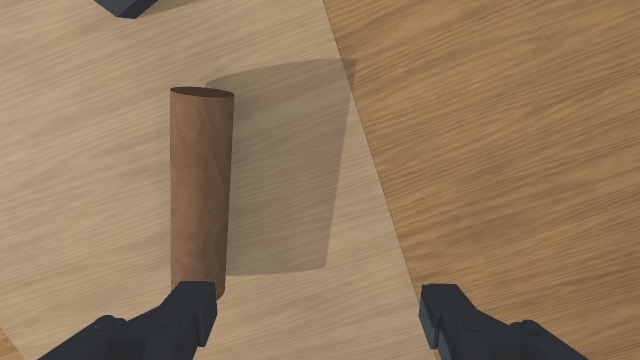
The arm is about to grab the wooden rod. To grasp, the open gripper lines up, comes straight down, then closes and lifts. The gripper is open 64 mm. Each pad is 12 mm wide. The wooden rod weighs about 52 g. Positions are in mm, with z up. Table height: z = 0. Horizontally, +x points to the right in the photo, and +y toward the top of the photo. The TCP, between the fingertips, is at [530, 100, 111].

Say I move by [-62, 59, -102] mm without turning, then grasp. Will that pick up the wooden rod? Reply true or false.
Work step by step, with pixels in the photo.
Open fingertips: [133, 75] and [259, 77]
Their height above the table: 9 mm
Way in: clear.
The fingers overlap it by 20 mm from their tips.
They meet a corner or a slope.
That's too steep for friction to hold.
Answer: false
